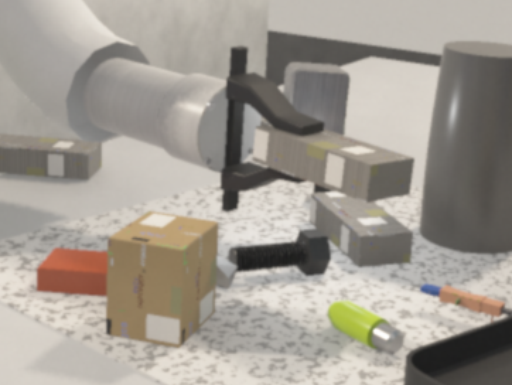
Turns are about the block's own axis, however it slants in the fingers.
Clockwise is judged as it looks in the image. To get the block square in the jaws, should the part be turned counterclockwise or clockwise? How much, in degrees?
counterclockwise, 3 deg
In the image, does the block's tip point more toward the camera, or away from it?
toward
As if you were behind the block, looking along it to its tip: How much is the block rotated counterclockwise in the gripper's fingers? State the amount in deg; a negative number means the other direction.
+3
